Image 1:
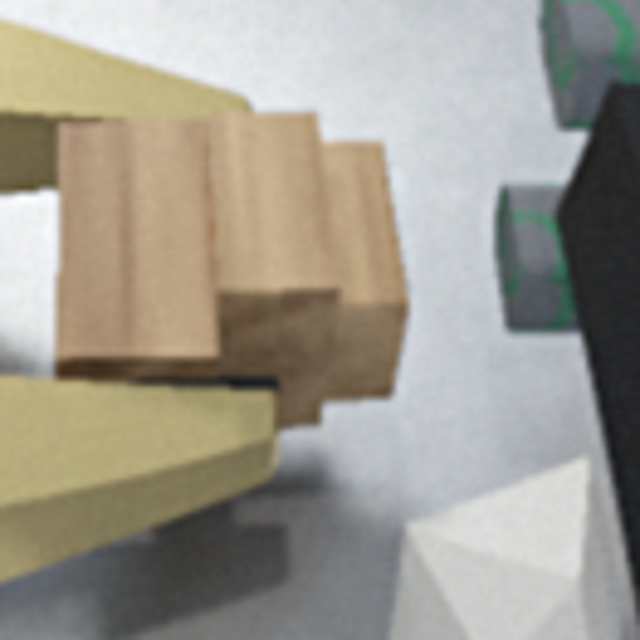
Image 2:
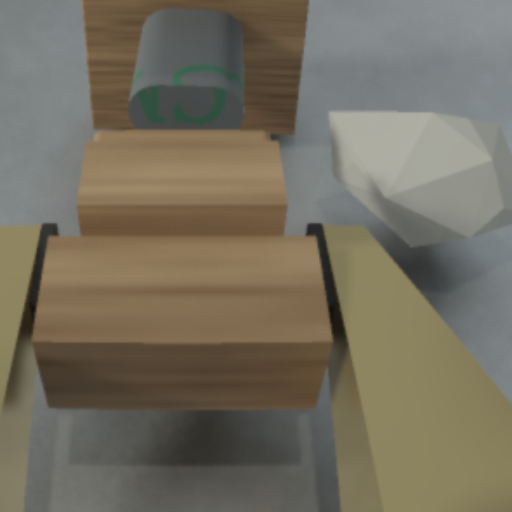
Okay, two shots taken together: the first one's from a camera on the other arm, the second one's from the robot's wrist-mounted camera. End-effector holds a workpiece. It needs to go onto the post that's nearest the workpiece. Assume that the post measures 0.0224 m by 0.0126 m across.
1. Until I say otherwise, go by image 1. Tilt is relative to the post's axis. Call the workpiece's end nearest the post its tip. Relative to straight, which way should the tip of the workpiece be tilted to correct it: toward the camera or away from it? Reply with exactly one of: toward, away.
toward
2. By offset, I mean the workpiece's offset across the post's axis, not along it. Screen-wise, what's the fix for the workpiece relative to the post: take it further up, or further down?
Take it further up on the screen.
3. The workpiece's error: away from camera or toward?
Away from the camera.
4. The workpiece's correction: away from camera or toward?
Toward the camera.
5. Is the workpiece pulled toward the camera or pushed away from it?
pushed
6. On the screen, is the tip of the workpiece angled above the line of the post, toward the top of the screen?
Yes
